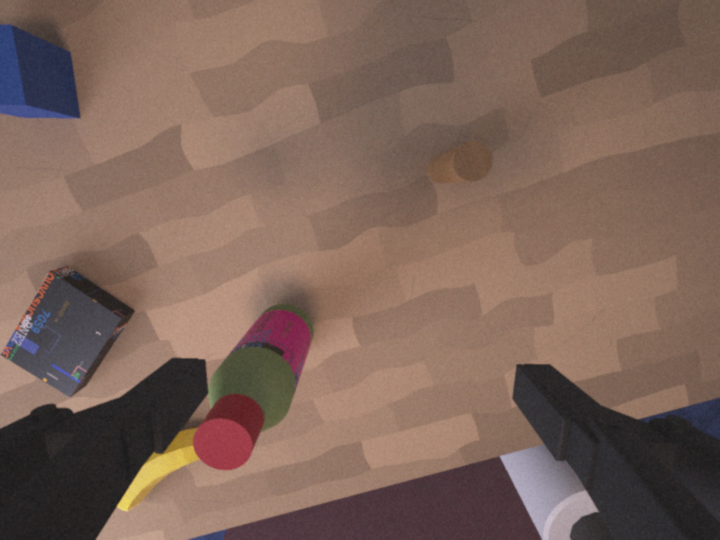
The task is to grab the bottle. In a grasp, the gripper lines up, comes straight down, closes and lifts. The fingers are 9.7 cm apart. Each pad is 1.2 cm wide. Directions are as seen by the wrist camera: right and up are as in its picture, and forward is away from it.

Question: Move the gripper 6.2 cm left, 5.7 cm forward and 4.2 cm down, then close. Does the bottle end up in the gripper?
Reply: Yes.

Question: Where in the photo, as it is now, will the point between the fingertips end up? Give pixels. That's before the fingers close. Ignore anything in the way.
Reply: (230, 430)

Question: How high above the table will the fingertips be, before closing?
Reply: 13.2 cm

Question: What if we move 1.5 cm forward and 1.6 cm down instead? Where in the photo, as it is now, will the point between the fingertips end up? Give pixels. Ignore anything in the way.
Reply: (359, 410)

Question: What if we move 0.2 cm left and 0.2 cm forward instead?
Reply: (353, 376)

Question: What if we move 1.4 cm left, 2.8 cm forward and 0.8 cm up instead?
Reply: (325, 336)
